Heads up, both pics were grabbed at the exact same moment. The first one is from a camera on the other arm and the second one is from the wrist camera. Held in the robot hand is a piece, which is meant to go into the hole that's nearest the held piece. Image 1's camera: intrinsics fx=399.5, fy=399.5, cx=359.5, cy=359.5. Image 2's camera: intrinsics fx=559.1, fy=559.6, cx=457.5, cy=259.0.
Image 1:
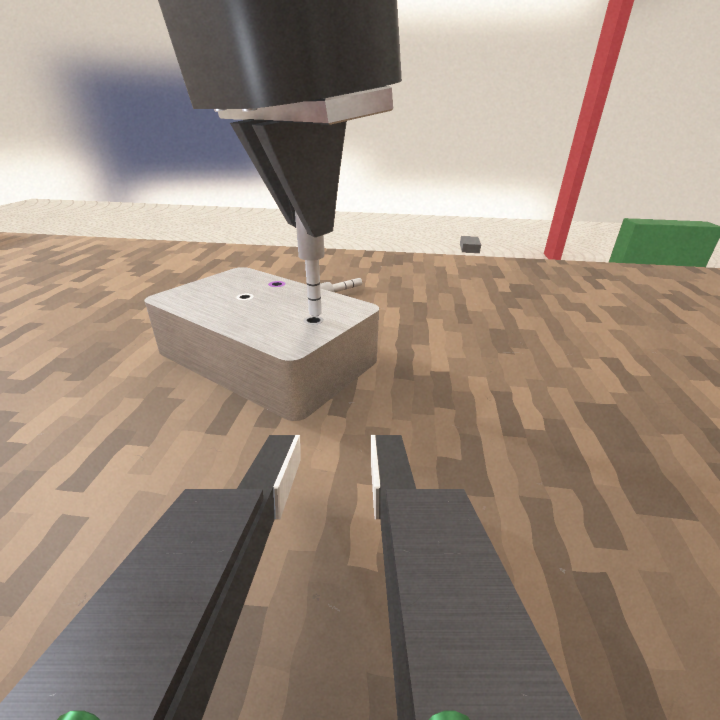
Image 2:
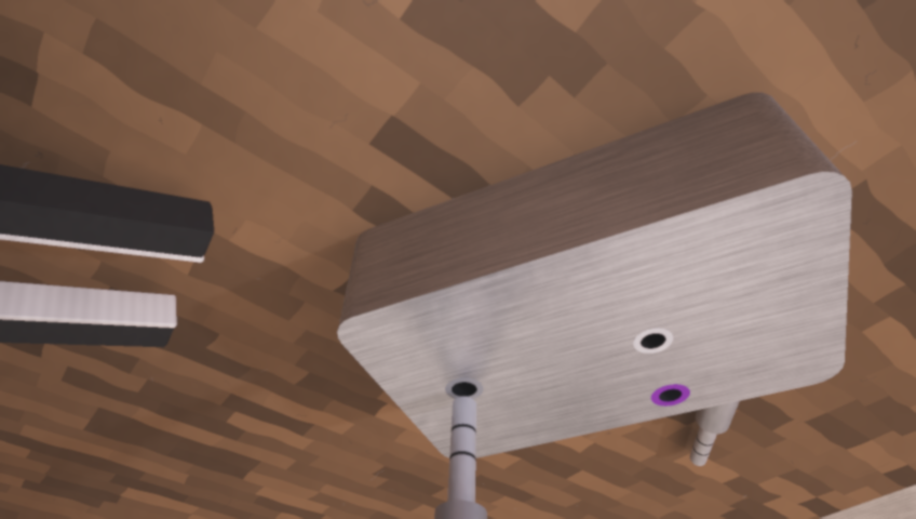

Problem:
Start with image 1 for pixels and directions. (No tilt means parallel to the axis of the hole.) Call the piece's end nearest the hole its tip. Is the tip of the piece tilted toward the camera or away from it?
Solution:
away

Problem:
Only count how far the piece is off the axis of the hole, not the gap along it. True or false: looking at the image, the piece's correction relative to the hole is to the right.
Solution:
False
